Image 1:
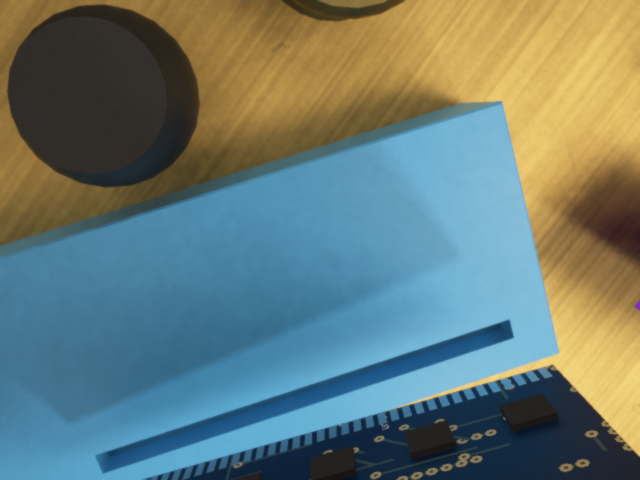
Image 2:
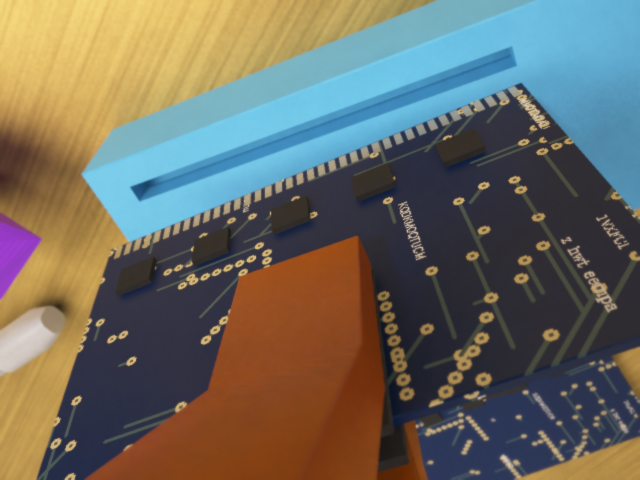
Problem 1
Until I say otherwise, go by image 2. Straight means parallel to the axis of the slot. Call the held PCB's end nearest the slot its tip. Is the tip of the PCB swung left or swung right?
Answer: It's swung left.

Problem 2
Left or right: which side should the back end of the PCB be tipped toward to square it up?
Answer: Left

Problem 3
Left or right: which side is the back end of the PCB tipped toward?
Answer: Right
